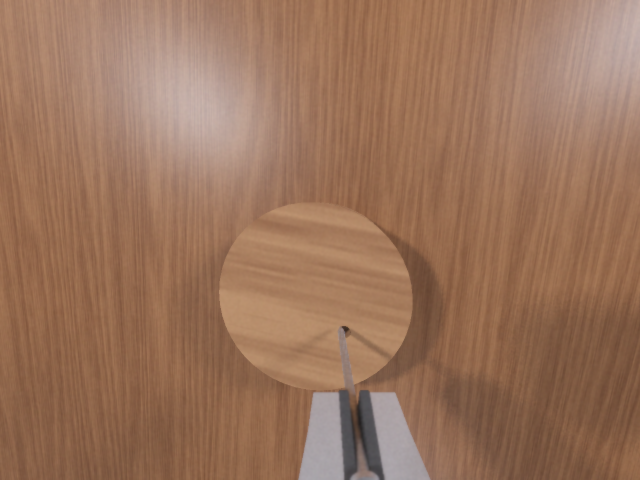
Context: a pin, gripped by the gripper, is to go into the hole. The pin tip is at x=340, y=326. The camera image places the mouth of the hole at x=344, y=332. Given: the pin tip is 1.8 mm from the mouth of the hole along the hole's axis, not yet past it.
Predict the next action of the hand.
Tilt the pin's back end 7.5° left, pivoting on its leading end. Move the pin 1.7 mm right and 2.9 mm away from the camera. Then push it straight in.
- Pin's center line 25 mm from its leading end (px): x=346, y=369
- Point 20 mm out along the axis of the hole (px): x=341, y=363
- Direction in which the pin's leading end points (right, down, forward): [0.00, -0.16, 0.99]
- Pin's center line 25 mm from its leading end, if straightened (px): x=335, y=367
